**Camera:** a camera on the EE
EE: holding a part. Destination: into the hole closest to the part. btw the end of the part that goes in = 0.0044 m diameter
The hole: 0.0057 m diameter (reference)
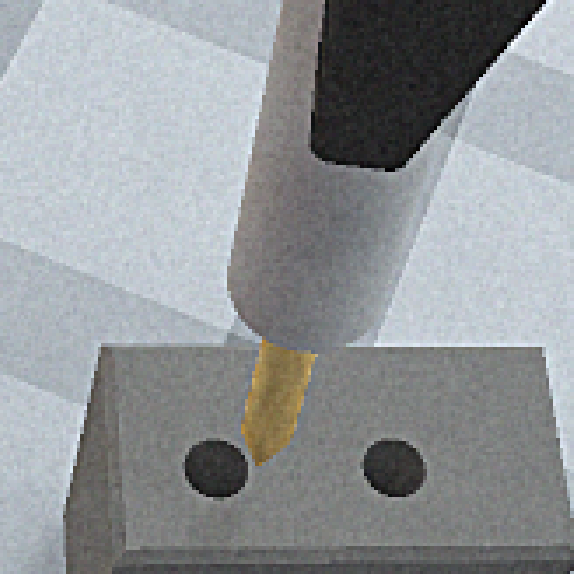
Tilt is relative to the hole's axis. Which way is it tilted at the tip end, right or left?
right
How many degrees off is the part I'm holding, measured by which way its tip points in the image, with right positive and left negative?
3°
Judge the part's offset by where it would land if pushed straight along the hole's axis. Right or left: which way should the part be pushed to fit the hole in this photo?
It should be pushed to the left.
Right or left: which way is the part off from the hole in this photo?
It's off to the right.
